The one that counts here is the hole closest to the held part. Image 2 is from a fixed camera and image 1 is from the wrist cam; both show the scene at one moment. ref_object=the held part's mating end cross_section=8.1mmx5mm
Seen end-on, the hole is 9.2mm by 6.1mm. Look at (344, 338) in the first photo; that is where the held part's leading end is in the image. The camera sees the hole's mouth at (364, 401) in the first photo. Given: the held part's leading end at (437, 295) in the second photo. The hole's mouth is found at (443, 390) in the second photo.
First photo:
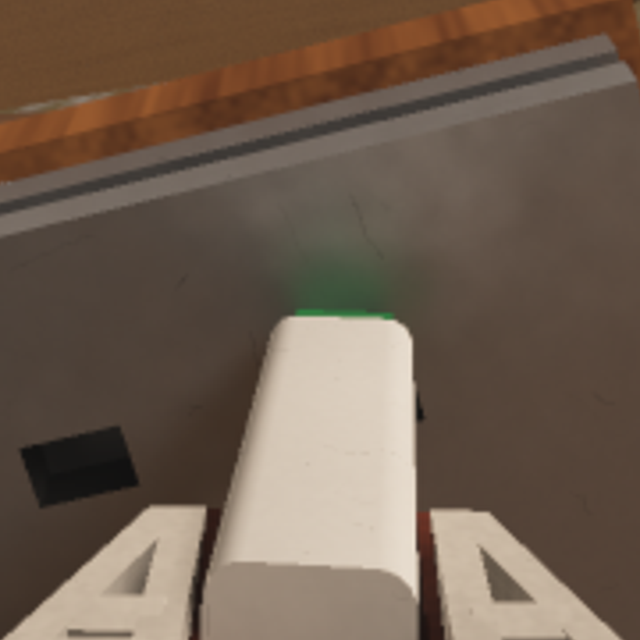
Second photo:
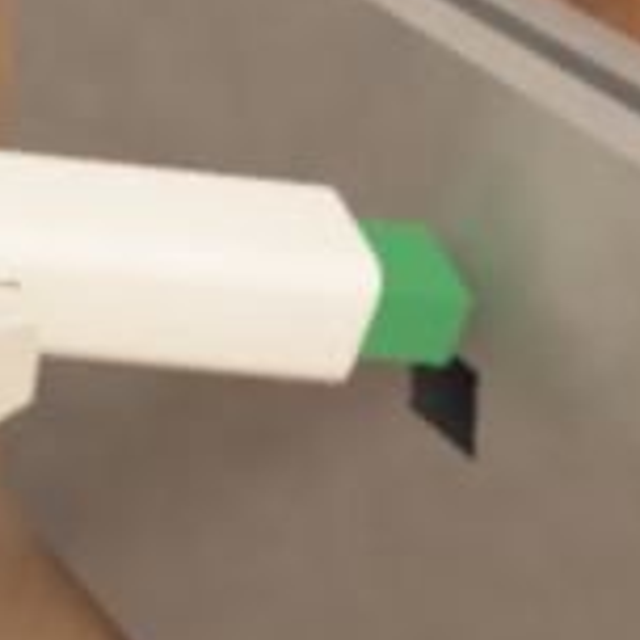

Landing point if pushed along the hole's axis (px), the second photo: (448, 294)
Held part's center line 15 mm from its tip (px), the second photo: (222, 273)
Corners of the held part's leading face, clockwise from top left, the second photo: (427, 230), (473, 300), (448, 361), (403, 290)
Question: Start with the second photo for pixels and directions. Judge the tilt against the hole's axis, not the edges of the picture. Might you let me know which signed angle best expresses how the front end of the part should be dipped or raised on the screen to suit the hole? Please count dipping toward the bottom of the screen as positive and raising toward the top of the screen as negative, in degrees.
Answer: -10°
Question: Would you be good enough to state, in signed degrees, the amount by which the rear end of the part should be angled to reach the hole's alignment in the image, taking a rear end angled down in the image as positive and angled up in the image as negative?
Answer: +10°
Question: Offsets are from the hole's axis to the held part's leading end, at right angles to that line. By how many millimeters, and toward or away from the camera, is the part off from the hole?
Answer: 3 mm toward the camera.
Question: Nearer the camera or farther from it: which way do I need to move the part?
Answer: Farther from it.
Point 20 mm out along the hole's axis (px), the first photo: (372, 567)
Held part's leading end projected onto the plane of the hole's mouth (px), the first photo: (344, 333)
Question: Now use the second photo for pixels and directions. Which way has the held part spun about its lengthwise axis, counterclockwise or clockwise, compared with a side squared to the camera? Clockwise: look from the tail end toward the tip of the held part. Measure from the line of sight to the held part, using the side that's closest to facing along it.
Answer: Clockwise
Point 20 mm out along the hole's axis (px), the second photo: (152, 418)
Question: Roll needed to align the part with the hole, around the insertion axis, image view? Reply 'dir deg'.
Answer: ccw 16
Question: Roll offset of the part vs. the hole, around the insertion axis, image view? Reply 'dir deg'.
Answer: cw 16
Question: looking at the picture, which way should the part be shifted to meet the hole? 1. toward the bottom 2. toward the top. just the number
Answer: 1
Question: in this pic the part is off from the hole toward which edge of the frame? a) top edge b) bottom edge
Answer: a
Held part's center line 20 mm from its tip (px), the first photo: (332, 449)
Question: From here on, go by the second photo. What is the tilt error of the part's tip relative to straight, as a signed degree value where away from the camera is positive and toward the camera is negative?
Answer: +3°
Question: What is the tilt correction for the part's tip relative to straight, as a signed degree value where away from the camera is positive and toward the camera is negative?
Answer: -3°
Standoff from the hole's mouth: 1 mm
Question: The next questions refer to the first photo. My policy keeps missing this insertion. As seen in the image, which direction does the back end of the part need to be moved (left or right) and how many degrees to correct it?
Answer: Right, 3 degrees
